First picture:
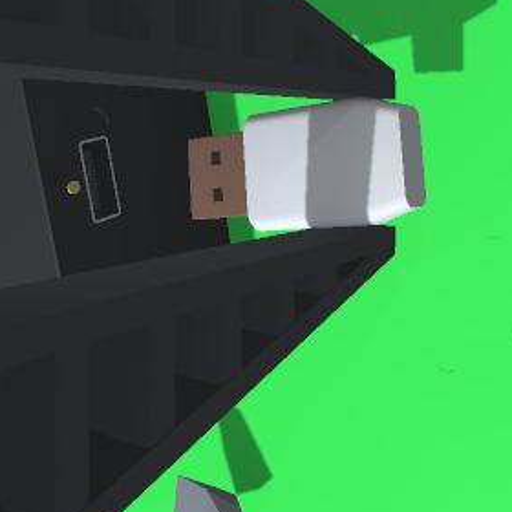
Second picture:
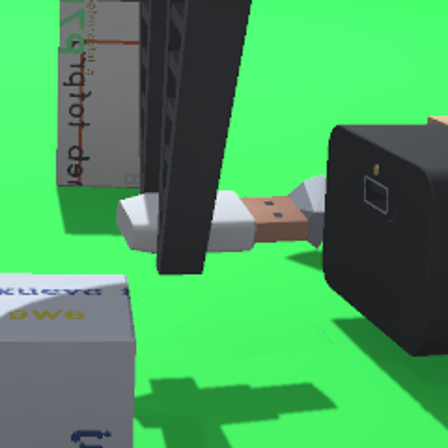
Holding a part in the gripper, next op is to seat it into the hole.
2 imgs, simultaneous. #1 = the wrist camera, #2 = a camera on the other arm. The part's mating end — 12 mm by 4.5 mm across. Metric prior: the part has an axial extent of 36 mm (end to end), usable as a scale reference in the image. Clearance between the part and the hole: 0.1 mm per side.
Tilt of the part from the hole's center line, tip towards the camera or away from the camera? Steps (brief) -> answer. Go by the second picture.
If it were straight, the part would be seen about 72° from end-on
It's seen about 68° from end-on
Its rear end leans 72 - 68 = 4° towards the camera, so its tip points away from the camera
=> Away

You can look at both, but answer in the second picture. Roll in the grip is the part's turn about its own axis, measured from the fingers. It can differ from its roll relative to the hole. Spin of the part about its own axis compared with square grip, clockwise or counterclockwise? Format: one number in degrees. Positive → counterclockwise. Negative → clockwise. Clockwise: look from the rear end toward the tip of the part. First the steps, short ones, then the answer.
Across its tip, its midline runs from (296, 227) to (299, 208)
Square in the fingers, that would run from (296, 228) to (299, 207)
So it's rolled about 2° clockwise
=> -2

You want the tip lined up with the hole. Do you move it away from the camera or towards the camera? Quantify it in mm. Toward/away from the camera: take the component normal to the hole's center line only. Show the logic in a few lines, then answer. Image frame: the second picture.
The second picture: tip at (297, 218), hole at (375, 194)
The first picture: tip at (199, 179), hole at (100, 179)
Let g be the gap along the axis, d the offset away from the second picture's camera, and s the offset downward in the second picture
s ≈ 4.4 mm
In the second picture it looks 16.0 mm out along the axis: 0.93 g + 0.37 d = 16.0
In the first picture it looks 0.4 mm across the axis (down is positive): 0.9 d - 0.44 s = 0.4
Solving: g = 16.2 mm, d = 2.6 mm
=> Towards, 2.6 mm

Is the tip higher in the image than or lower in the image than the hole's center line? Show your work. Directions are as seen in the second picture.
Tip at (297, 218), hole at (375, 194)
Gap along the axis ≈ 16.2 mm
Pushed straight in, it lands at (371, 215)
Its miss has a component of 21.1 px down in the image
Scale that way ≈ 4.83 px/mm
Offset = 21.1 / 4.83 = 4.4 mm
=> Lower

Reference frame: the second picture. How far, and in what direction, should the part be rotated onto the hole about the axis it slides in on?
13 degrees counterclockwise

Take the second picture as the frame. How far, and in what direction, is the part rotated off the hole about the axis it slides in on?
13 degrees clockwise
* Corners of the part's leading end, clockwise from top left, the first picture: (186, 139), (207, 140), (212, 218), (190, 220)
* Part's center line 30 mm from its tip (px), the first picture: (368, 160)
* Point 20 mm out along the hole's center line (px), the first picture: (194, 176)
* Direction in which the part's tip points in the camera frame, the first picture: [-0.84, 0.11, 0.53]
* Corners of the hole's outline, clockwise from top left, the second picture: (365, 177), (387, 190), (386, 212), (364, 199)
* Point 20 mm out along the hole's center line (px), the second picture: (283, 196)
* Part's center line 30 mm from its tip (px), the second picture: (156, 223)
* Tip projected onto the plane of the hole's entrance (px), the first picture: (125, 181)
